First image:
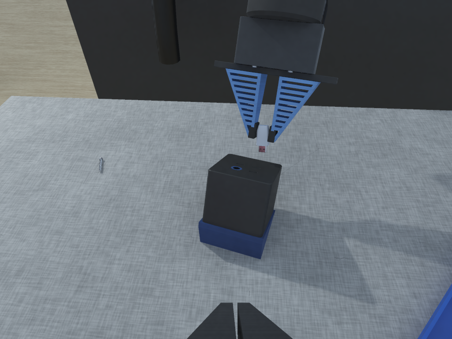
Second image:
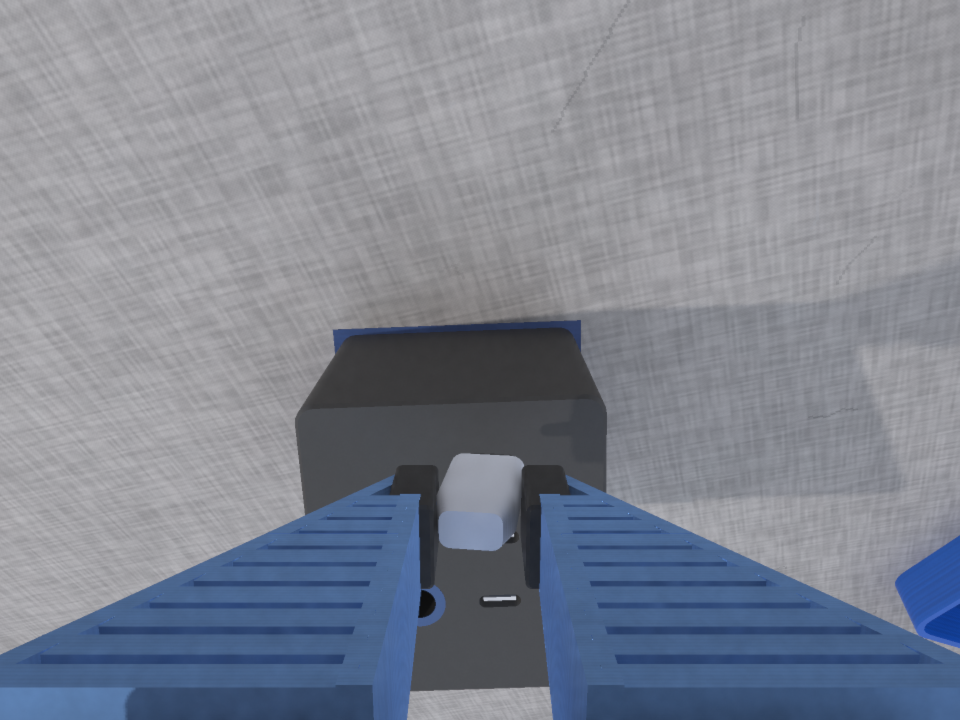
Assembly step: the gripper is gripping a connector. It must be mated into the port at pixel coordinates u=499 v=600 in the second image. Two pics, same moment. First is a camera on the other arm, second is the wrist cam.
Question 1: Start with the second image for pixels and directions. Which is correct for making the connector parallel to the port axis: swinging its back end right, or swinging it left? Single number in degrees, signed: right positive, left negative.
8
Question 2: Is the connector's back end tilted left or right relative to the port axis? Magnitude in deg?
left, 8°
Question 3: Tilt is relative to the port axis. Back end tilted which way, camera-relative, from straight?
Toward the camera.
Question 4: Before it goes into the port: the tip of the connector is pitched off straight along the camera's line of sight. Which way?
Away from the lens
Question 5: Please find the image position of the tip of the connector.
[492, 459]
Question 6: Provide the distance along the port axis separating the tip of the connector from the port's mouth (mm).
10.9 mm
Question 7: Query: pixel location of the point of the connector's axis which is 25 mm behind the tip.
[473, 522]
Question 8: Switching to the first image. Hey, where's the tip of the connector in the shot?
[262, 152]
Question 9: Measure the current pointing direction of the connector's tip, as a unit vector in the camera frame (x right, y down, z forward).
[-0.01, 0.97, 0.26]
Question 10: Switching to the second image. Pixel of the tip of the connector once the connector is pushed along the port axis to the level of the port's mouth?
[491, 436]
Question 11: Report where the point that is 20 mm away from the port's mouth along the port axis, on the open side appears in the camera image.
[502, 664]
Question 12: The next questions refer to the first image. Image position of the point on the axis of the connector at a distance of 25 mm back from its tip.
[263, 127]
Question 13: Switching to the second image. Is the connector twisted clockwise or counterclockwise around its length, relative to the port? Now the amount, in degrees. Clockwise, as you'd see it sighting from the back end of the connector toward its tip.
clockwise, 2°
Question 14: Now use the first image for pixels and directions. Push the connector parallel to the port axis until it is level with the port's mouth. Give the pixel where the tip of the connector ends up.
[260, 162]
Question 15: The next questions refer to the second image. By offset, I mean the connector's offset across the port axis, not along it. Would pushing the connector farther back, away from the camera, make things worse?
No
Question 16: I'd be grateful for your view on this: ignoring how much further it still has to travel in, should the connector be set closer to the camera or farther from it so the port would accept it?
farther
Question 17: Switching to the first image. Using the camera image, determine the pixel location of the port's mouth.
[253, 171]
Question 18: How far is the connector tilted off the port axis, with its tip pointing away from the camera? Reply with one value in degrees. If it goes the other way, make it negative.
-3
